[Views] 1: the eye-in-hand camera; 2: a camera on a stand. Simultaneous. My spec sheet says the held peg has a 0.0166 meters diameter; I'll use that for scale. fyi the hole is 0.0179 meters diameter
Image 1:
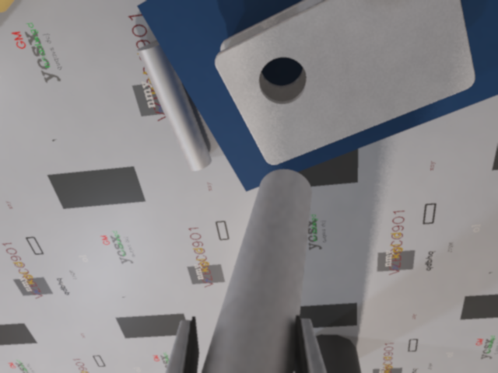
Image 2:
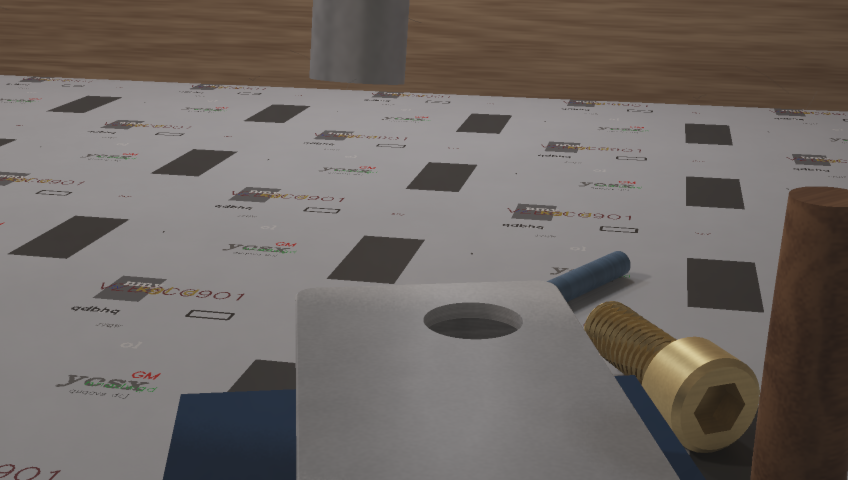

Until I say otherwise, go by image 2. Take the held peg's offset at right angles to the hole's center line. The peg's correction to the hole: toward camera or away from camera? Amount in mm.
Toward camera, 6.8 mm.
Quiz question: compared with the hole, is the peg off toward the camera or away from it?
Away from it
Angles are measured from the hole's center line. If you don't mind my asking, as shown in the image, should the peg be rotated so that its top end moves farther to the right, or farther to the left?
Its top end should move 4° farther to the left.
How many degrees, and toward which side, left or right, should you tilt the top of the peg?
4 degrees, left
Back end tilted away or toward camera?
away
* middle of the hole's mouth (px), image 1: (282, 81)
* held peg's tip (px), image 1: (285, 192)
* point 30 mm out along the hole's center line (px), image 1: (284, 112)
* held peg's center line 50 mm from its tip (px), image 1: (259, 319)
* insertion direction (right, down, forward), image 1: [0.03, -0.54, 0.84]
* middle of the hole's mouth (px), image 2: (473, 320)
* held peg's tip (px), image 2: (357, 80)
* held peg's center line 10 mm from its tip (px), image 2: (360, 22)
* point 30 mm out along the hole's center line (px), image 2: (476, 157)
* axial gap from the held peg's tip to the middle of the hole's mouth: 42.0 mm
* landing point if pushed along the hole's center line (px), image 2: (360, 306)
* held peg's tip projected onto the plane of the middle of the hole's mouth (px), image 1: (282, 134)
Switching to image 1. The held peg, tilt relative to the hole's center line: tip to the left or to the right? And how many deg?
right, 8 degrees
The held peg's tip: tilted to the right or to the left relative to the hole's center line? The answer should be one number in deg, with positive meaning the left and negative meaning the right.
-8
